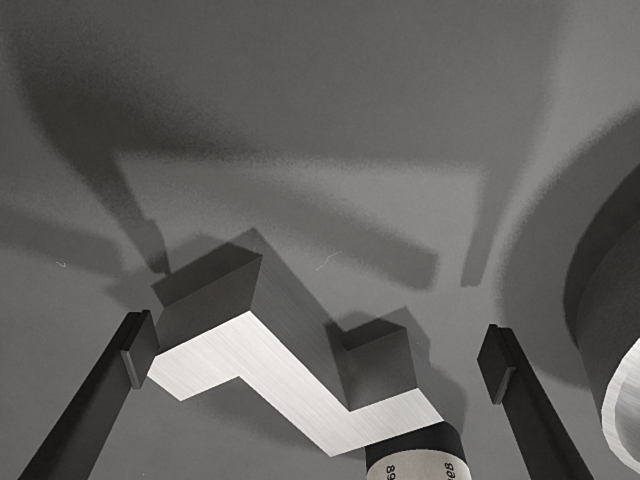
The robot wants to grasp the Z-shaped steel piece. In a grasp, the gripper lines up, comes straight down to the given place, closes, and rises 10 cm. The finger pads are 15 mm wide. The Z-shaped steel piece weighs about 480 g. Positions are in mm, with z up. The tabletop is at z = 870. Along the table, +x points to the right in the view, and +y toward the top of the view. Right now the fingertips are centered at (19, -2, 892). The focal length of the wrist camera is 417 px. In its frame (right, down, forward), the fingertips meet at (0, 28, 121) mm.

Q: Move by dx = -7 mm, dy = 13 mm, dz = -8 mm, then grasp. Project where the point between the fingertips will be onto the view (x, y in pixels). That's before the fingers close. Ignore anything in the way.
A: (295, 282)

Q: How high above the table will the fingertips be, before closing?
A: 14 mm

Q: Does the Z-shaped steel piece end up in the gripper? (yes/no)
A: no

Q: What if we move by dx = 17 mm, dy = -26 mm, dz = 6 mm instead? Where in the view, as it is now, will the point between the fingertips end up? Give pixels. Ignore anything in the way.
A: (372, 407)

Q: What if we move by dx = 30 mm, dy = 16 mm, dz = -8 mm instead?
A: (426, 274)
